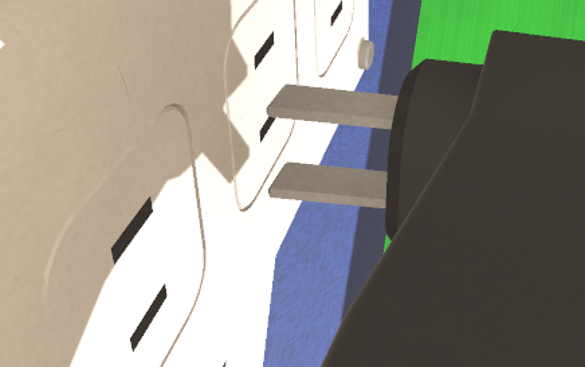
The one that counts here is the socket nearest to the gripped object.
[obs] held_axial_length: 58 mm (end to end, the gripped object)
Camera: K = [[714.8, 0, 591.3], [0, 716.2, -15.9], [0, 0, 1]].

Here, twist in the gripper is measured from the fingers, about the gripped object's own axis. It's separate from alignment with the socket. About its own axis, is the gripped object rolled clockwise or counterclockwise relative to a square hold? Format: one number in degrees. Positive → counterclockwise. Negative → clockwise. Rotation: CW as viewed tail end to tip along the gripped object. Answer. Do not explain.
-8

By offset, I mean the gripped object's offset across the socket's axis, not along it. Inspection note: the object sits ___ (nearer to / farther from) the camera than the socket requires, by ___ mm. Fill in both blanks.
Nearer to, 3.9 mm

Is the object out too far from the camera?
No

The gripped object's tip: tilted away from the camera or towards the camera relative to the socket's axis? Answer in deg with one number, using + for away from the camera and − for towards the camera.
1

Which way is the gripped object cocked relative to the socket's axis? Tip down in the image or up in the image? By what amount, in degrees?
0°

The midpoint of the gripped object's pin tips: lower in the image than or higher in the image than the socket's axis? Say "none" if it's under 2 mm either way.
lower

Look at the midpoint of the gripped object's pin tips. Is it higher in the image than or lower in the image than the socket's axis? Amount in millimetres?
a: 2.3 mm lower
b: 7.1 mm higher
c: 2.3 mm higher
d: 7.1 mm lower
d

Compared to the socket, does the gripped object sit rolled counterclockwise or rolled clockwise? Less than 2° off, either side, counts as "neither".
clockwise

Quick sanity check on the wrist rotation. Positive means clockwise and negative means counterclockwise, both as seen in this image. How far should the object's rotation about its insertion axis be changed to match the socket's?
-6°

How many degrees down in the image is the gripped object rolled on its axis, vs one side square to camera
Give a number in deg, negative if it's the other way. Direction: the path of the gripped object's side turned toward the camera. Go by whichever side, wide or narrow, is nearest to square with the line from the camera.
34

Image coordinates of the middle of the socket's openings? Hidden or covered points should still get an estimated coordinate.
(266, 87)

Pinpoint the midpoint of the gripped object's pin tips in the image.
(275, 140)

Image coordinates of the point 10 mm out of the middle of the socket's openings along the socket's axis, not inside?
(337, 94)

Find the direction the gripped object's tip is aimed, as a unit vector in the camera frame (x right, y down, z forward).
[-0.99, -0.12, -0.07]

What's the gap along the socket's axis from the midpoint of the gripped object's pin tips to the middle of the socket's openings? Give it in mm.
3.8 mm

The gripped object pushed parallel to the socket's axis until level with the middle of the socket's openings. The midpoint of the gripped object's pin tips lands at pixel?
(247, 137)

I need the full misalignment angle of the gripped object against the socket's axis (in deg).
1°
